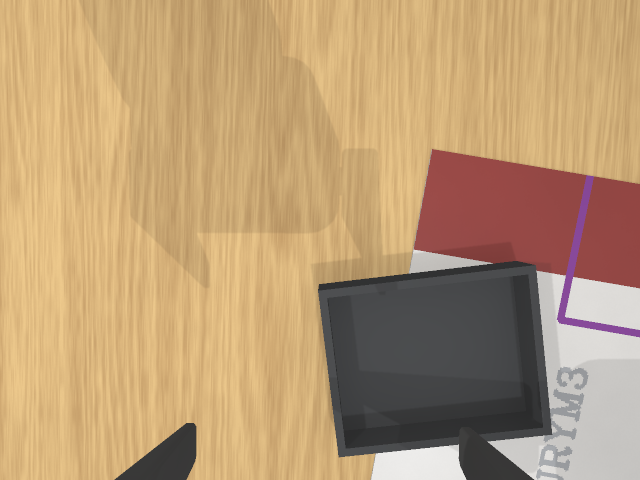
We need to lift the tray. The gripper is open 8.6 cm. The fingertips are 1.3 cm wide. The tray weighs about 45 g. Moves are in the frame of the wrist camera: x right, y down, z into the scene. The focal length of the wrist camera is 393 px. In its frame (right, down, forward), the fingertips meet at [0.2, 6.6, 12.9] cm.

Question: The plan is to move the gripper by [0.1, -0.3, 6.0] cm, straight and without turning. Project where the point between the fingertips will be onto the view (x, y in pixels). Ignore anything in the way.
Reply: [327, 371]

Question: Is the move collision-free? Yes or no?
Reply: Yes

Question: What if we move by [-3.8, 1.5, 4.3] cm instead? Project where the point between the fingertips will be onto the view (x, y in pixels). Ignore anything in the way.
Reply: [238, 425]

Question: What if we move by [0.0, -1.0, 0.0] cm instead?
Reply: [326, 413]
